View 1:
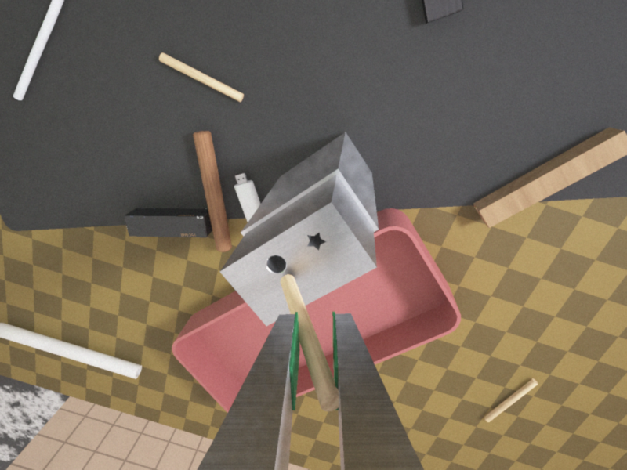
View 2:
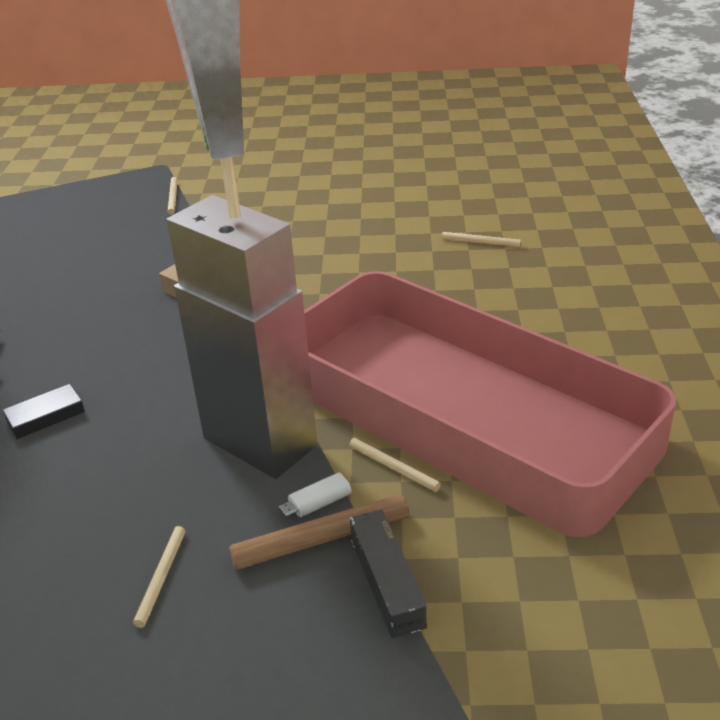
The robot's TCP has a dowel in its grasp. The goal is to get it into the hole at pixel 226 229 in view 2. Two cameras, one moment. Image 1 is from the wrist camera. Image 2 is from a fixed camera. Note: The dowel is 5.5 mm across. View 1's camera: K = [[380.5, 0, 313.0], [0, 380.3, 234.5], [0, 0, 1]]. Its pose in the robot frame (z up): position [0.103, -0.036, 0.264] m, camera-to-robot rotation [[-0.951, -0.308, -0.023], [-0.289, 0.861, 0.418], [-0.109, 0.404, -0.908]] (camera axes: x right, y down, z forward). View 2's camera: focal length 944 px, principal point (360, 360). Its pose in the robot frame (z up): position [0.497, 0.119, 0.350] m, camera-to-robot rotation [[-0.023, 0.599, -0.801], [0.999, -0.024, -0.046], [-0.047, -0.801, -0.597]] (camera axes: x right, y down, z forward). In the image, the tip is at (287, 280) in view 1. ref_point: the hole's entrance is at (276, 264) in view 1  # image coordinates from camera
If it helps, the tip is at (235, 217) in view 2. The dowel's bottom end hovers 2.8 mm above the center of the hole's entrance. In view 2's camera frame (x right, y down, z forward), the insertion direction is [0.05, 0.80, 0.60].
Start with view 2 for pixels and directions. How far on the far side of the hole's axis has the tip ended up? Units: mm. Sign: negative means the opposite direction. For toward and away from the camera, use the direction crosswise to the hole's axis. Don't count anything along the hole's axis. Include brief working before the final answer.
View 2: tip at (235, 217), hole at (226, 229)
View 1: tip at (287, 280), hole at (276, 264)
Let g be the gap along the axis, d the offset away from view 2's camera, and s the offset to the right in view 2
s ≈ 4.8 mm
In view 2 it looks 4.9 mm out along the axis: 0.88 g + 0.47 d = 4.9
In view 1 it looks 6.3 mm across the axis (right is positive): 0.96 d + 0.28 s = 6.3
Solving: g = 2.8 mm, d = 5.2 mm
Answer: 5.2
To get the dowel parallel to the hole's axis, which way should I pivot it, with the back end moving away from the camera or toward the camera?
Toward
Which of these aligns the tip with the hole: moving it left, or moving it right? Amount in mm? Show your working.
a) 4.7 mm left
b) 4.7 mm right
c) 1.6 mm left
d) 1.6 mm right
Tip at (235, 217), hole at (226, 229)
Gap along the axis ≈ 2.8 mm
Pushed straight in, it lands at (235, 222)
Its miss has a component of 10.2 px right
Scale that way ≈ 2.15 px/mm
Offset = 10.2 / 2.15 = 4.7 mm
Answer: a
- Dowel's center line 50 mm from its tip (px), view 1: (323, 380)
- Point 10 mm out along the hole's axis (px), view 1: (270, 277)
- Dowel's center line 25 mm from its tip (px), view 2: (227, 163)
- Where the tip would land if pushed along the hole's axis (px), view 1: (288, 277)
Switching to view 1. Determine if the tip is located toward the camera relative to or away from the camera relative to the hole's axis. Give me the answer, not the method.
Away
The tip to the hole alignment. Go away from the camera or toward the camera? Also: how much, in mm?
Toward, 3.4 mm
